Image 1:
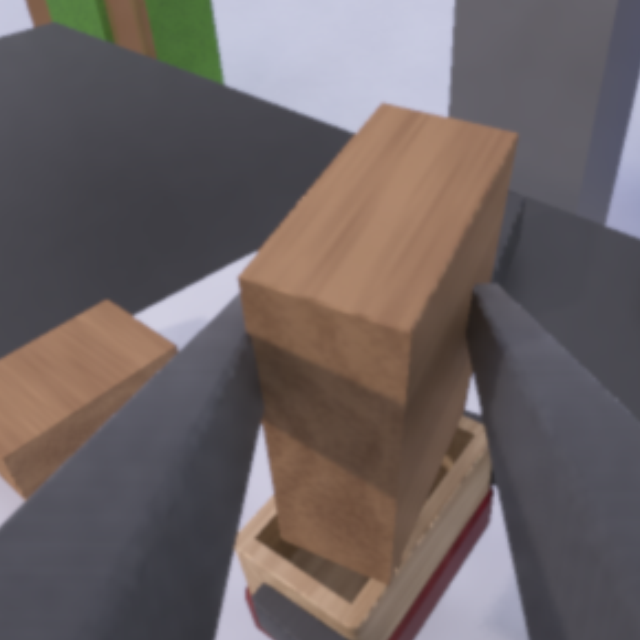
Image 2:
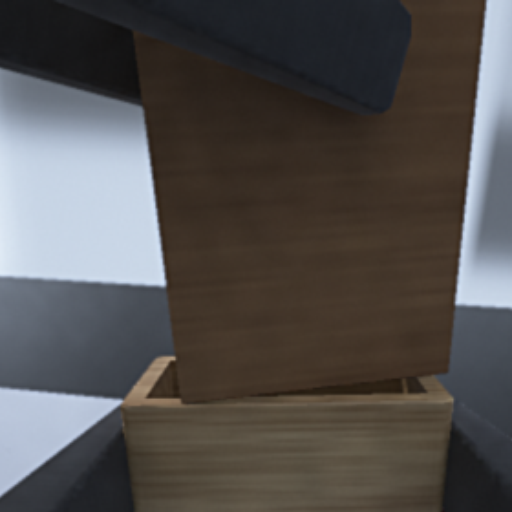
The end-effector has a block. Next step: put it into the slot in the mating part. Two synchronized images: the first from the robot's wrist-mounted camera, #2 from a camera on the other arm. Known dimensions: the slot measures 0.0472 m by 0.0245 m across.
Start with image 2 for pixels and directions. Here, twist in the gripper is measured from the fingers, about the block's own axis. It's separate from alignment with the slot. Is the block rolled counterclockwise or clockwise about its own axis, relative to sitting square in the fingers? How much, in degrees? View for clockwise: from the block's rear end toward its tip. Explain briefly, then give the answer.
Across its tip, its midline runs from (178, 379) to (420, 352)
Square in the fingers, that would run from (192, 397) to (393, 338)
So it's rolled about 23° clockwise
=> Clockwise, 23°
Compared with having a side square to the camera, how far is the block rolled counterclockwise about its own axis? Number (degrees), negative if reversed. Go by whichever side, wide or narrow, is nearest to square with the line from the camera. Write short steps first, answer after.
Across its tip, its midline runs from (178, 379) to (420, 352)
Square to the camera, that would run from (180, 368) to (429, 361)
So it's rolled about 13° counterclockwise
=> 13
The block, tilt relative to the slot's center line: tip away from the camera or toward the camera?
Away
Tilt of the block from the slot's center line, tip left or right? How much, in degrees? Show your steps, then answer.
Tip at (303, 365)
30 mm back along its center line: (299, 188)
If it were straight, that would be at (302, 187)
The difference has a component of 3.0 px left
At about 6.2 px/mm, that's 3.0 / 6.2 = 0.5 mm
Its rear end leans asin(0.5 / 30) = 1° that way, so its tip points right
=> Right, 1°
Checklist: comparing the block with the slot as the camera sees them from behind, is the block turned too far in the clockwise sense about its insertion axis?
No
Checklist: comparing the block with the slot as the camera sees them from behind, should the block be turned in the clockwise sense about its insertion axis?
Yes
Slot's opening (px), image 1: (370, 484)
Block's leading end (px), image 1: (380, 468)
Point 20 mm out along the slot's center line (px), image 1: (365, 424)
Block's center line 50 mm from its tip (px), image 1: (388, 303)
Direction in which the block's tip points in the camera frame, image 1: [0.00, 0.68, 0.74]
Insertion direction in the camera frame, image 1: [0.07, 0.72, 0.69]
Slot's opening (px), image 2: (285, 375)
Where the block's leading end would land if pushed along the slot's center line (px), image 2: (303, 375)
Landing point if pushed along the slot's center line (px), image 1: (380, 473)
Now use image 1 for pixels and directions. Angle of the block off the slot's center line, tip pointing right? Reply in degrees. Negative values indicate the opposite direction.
-3
